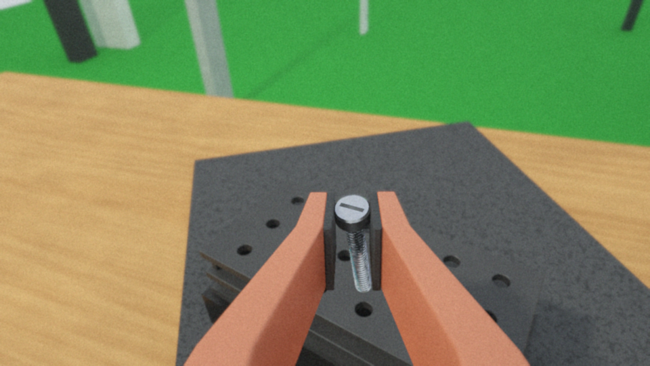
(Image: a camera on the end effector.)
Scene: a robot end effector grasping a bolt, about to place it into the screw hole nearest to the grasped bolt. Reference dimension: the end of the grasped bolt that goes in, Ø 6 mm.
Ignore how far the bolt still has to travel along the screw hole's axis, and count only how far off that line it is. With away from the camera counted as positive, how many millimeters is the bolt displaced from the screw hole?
-4.7 mm
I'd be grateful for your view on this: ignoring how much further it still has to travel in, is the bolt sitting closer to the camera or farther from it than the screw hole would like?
closer
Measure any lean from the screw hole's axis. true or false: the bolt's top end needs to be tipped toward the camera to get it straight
false
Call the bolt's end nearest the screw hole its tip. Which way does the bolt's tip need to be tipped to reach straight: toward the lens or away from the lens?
Toward the lens, by 8°.
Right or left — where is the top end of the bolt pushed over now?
It is pushed over to the left.
